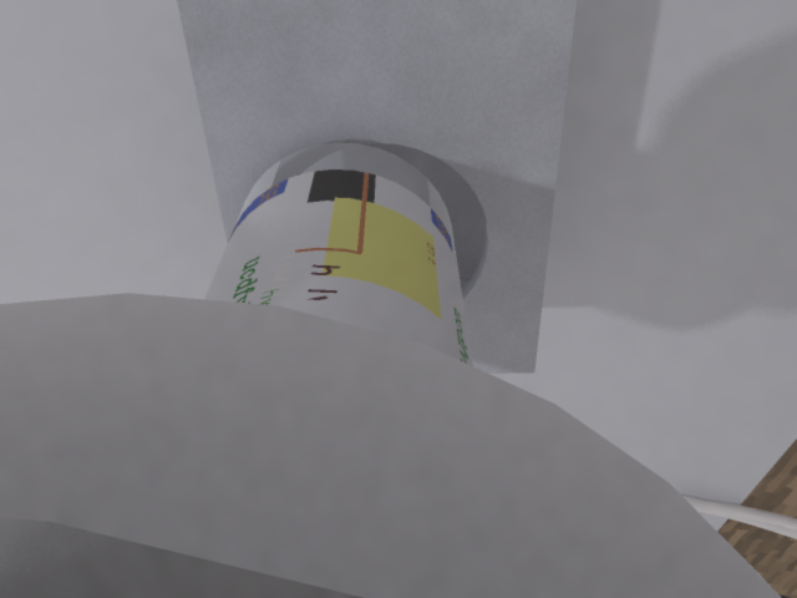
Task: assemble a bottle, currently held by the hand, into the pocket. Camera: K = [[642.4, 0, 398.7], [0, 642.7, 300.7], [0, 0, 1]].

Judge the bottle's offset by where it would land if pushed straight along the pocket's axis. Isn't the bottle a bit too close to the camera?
Yes
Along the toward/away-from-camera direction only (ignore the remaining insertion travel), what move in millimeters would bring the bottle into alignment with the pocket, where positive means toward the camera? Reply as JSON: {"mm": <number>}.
{"mm": -1.8}
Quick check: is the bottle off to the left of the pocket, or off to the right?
It's off to the left.
